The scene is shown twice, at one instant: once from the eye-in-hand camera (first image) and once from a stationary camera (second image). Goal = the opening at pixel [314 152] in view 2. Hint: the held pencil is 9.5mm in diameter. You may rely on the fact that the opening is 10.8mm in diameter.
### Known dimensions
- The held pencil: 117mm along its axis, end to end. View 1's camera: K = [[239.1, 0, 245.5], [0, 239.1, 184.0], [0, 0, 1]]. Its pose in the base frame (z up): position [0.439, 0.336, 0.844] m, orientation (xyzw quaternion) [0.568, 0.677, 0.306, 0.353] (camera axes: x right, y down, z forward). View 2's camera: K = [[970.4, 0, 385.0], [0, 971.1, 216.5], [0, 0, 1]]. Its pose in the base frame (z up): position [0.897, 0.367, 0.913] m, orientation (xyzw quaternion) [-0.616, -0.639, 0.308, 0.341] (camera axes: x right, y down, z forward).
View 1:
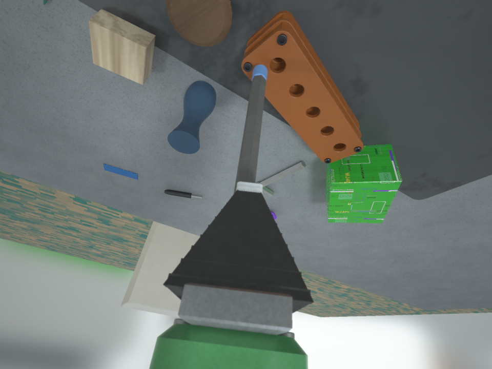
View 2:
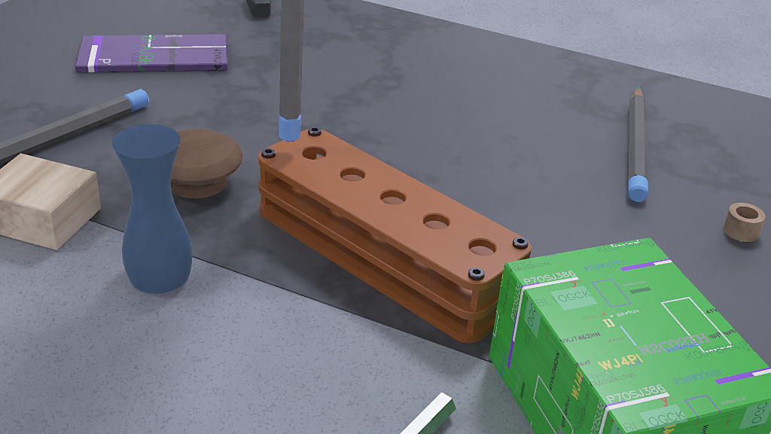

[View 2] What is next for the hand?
Shift the held pencil 11.0 mm to the right. Then slide it straight in.
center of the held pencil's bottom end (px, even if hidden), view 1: (260, 70)
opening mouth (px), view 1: (277, 66)
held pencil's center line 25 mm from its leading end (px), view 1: (257, 94)
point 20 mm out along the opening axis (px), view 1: (275, 83)
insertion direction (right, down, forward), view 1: [0.13, -0.82, 0.56]
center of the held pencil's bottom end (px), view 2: (289, 137)
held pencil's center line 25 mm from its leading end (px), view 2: (290, 87)
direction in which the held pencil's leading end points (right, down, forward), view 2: [-0.08, 0.80, 0.60]
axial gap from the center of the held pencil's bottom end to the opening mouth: 7.8 mm
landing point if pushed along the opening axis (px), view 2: (289, 152)
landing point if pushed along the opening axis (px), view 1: (261, 64)
